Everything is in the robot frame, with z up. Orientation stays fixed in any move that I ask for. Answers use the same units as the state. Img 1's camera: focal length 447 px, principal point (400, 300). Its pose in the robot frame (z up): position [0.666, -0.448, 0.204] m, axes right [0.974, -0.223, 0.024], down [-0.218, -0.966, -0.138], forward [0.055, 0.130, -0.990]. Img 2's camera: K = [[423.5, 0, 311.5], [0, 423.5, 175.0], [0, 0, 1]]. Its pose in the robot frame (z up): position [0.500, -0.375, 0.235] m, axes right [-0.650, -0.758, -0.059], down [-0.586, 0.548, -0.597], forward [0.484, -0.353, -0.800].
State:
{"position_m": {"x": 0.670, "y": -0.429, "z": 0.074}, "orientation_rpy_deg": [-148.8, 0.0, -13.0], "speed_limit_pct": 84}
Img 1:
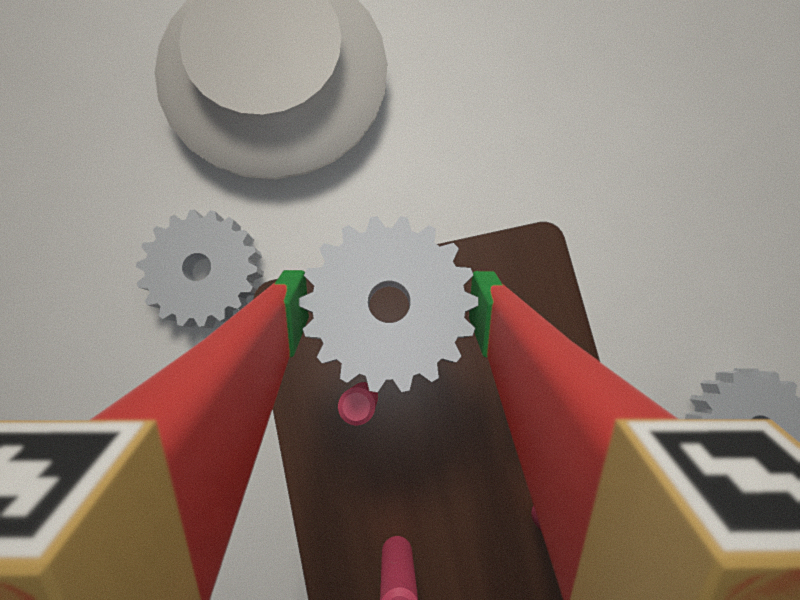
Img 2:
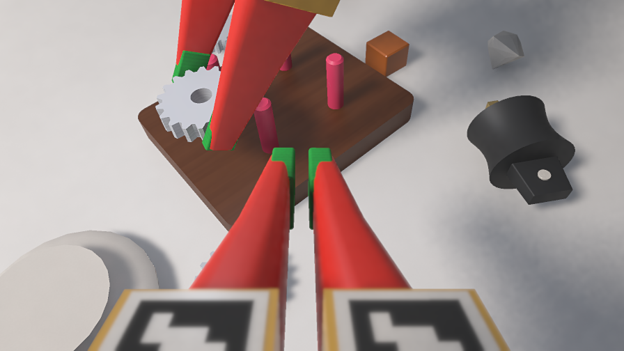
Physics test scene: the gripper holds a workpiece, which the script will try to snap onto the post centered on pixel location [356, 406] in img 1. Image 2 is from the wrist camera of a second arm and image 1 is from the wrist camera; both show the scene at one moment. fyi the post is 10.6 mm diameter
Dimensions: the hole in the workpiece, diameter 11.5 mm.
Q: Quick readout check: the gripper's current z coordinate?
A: 0.074 m
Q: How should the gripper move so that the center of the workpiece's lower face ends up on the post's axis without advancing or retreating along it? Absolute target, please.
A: {"x": 0.655, "y": -0.455, "z": 0.074}
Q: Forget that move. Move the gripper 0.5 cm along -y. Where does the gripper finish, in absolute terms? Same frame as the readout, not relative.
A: {"x": 0.670, "y": -0.434, "z": 0.074}
